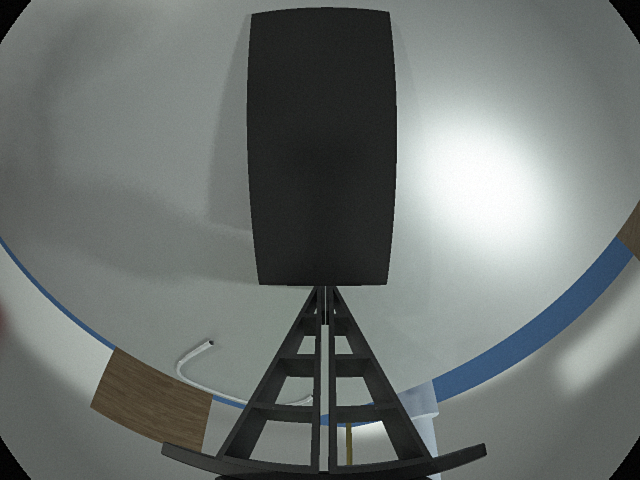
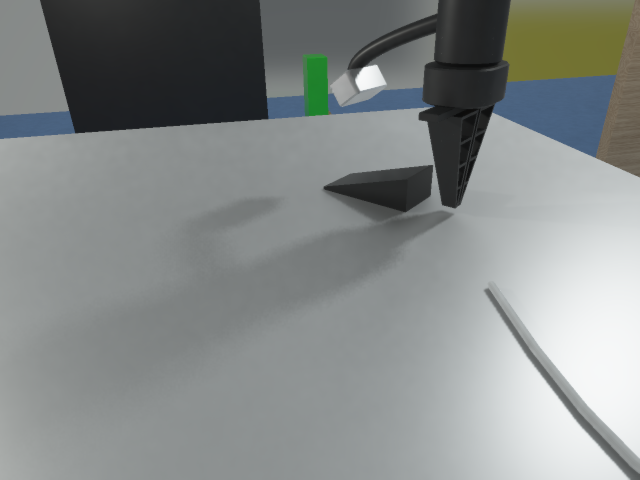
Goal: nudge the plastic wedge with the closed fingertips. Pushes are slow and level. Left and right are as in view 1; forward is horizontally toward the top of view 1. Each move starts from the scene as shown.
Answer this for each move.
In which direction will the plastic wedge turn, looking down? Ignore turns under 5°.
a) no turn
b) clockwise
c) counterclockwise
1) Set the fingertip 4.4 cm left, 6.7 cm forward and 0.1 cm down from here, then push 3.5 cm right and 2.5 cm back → c
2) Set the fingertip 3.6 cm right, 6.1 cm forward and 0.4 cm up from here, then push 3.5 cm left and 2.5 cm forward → c
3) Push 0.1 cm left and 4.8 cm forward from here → a
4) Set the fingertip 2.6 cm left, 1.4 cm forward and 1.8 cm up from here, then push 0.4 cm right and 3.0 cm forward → b
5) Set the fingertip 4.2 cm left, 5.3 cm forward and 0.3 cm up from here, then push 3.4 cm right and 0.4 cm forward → c
